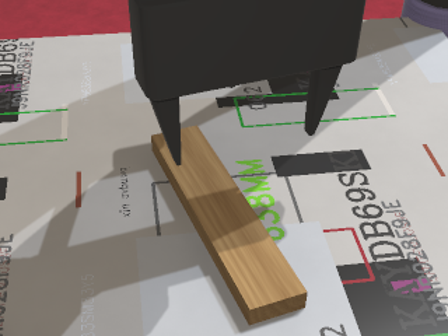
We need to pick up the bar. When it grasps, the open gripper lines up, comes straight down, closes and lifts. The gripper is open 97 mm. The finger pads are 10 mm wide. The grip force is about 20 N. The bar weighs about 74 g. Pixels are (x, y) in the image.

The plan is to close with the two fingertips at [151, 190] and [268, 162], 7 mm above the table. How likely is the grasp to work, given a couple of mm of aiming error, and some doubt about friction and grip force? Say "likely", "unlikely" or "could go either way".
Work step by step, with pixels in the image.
Way in: clear.
The fingers overlap it by 8 mm from their tips.
Width at the pads: 39 mm
Once gripped, the pads press on it head-on.
Weight: about 74 g
Center of mass: [219, 212], 42 mm horizontally from the middle of where it's gripped
The pads can hold that.
Answer: likely
